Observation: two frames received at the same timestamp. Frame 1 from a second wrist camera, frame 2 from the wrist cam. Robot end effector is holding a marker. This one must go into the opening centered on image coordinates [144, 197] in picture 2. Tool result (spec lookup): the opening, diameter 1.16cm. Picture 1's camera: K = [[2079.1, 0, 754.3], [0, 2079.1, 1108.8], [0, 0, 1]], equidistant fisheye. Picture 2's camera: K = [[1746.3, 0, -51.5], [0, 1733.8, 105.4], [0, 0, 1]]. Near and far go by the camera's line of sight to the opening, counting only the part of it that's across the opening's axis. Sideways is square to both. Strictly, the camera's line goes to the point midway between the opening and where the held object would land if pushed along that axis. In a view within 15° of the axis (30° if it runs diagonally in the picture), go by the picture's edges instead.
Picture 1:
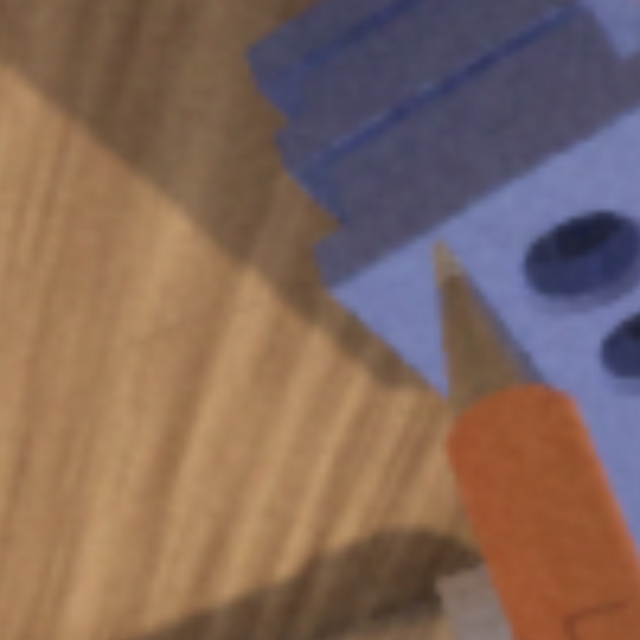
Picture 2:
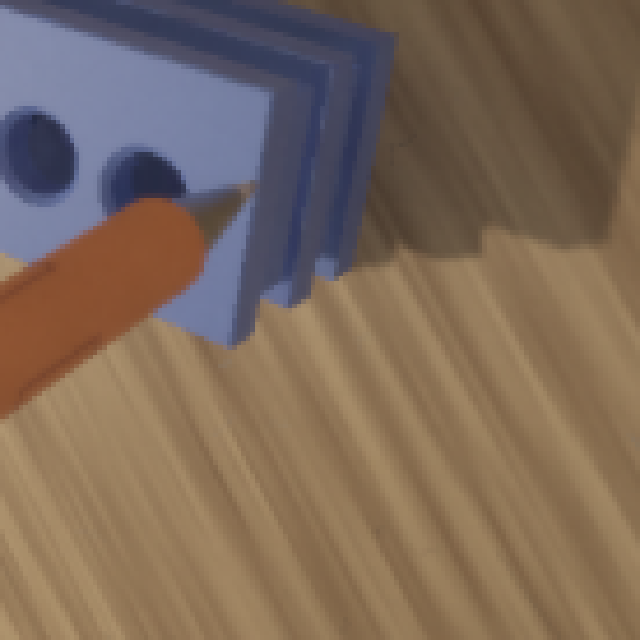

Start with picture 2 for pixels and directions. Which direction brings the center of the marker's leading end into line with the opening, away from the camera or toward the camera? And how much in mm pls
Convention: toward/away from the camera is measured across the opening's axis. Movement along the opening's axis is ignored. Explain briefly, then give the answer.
Picture 2: leading end at [253, 184], opening at [144, 197]
Picture 1: leading end at [438, 244], opening at [586, 264]
Let g be the gap along the axis, d the offset away from picture 2's camera, and s the offset downward in picture 2
s ≈ 4.8 mm
In picture 2 it looks -12.4 mm out along the axis: 0.6 g + 0.8 d - 0.01 s = -12.4
In picture 1 it looks -10.9 mm across the axis (right is positive): 0.8 d + 0.6 s = -10.9
Solving: g = 2.4 mm, d = -17.2 mm
Final answer: Away, 17.2 mm

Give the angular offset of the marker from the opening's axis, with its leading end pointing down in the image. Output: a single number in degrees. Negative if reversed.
-3
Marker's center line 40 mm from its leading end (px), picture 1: [576, 594]
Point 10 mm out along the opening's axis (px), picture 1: [620, 342]
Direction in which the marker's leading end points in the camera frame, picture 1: [-0.34, -0.88, 0.32]
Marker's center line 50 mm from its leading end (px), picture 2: [27, 332]
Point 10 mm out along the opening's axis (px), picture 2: [101, 219]
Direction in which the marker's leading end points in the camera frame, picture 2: [0.58, -0.26, 0.77]
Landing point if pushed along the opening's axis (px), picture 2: [263, 179]
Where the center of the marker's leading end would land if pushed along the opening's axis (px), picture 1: [430, 223]

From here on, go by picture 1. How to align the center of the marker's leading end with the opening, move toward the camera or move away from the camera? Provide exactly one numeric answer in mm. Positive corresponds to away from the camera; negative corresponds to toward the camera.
+13.8
